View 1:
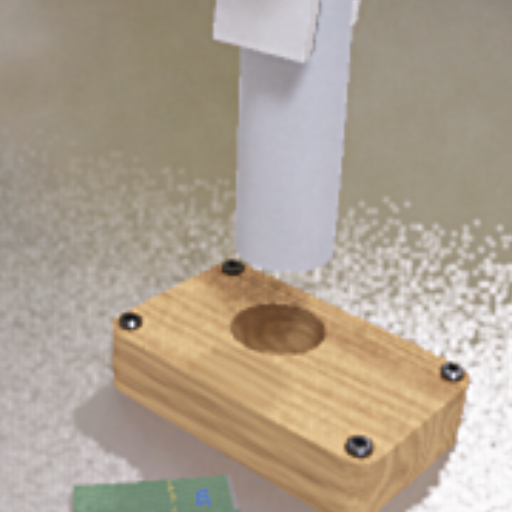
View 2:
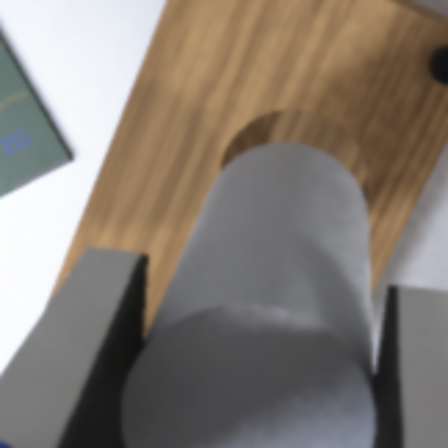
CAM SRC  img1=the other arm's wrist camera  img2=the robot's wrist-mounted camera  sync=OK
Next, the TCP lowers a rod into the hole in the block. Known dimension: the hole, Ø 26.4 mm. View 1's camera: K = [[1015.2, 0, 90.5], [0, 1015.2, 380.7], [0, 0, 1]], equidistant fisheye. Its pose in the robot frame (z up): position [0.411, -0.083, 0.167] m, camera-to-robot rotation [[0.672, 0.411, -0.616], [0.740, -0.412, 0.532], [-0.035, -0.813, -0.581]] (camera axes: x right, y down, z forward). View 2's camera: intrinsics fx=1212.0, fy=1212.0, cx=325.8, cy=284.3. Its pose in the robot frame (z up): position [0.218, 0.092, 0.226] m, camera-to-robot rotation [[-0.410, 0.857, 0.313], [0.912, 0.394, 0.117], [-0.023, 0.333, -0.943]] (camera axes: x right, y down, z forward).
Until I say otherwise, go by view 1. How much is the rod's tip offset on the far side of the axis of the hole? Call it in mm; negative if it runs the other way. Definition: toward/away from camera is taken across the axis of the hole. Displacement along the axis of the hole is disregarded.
0.0
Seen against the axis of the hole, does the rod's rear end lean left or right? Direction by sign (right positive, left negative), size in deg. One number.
0
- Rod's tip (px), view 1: [283, 247]
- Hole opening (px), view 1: [277, 328]
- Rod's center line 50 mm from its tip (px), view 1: [294, 62]
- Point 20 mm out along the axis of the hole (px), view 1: [282, 264]
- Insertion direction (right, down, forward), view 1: [0.03, 0.81, 0.58]
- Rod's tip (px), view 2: [285, 223]
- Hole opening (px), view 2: [293, 183]
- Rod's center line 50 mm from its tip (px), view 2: [262, 344]
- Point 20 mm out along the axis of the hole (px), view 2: [287, 214]
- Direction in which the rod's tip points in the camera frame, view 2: [0.02, -0.33, 0.94]
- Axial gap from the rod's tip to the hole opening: 24.8 mm
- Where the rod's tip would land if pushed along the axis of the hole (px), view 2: [293, 182]
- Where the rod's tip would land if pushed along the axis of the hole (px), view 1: [277, 328]
